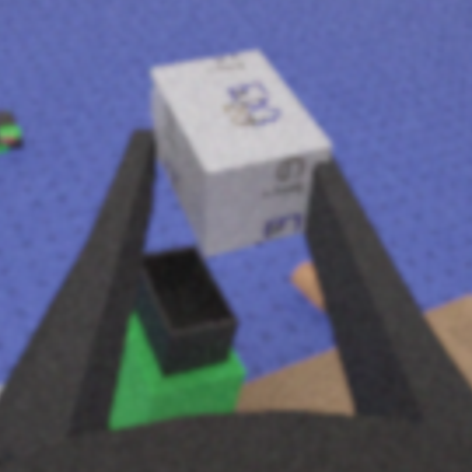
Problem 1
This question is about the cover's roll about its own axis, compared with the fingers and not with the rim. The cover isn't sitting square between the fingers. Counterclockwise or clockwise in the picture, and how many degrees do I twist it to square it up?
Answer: Clockwise, 20°

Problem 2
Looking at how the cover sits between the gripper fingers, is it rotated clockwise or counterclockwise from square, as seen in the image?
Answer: Counterclockwise

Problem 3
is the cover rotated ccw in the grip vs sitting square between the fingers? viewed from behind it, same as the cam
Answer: yes

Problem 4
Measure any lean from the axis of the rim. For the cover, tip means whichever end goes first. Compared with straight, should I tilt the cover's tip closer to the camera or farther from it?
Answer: Closer to the camera.

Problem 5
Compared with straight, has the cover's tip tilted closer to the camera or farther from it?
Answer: Farther from the camera.

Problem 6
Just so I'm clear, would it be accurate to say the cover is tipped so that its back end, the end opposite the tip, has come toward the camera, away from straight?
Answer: Yes

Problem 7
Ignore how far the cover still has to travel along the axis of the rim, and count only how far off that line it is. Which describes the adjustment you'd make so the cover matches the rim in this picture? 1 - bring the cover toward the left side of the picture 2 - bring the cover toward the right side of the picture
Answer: 1

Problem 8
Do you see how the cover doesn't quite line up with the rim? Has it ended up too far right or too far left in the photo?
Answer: It's ended up too far right.

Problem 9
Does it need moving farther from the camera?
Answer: Yes.

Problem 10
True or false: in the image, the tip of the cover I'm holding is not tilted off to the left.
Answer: True

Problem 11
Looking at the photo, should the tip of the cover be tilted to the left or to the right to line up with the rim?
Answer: To the left.
